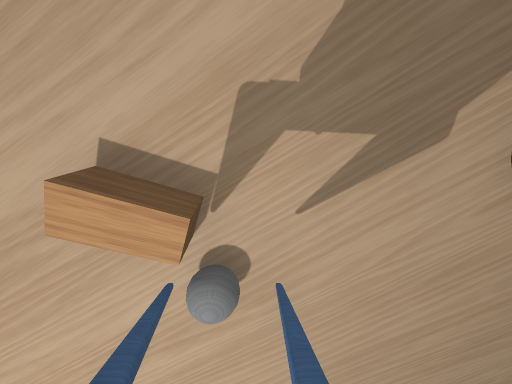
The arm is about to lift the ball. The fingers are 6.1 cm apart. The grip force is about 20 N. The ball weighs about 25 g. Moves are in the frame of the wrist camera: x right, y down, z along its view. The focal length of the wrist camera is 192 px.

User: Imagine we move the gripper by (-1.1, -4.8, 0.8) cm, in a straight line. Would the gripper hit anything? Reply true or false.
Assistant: true
